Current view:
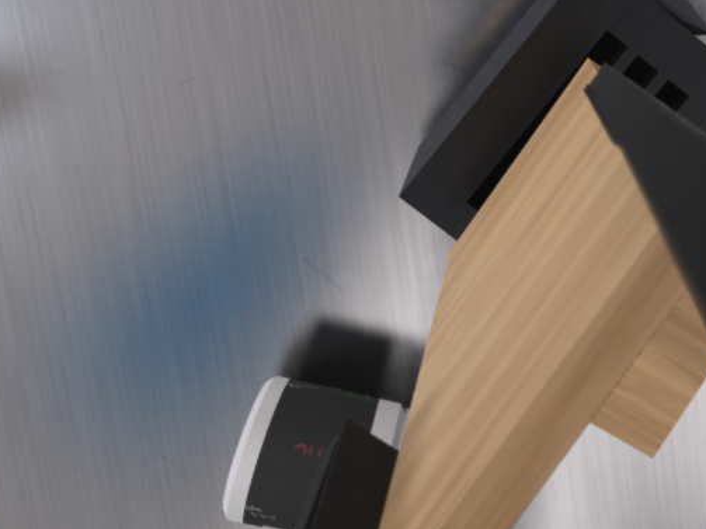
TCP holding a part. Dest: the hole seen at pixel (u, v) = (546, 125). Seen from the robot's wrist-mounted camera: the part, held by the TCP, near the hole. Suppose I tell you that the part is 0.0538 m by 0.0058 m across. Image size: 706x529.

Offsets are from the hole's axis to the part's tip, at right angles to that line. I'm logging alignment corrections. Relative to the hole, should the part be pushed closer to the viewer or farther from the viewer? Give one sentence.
It should be pushed closer to the viewer.
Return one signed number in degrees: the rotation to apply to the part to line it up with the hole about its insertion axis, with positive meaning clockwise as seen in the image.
3.7
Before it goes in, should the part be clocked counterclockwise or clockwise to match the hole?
clockwise
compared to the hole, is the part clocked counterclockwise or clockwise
counterclockwise
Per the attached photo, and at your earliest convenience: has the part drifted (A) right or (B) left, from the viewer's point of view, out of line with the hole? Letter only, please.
B
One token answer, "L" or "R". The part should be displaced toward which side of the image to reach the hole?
R
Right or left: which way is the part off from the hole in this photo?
It's off to the left.
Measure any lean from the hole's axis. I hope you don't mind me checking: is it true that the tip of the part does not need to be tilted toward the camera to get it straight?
No
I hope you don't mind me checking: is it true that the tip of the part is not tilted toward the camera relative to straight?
Yes
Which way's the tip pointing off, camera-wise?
Away from the camera.
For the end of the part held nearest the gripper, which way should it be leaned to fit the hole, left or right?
right
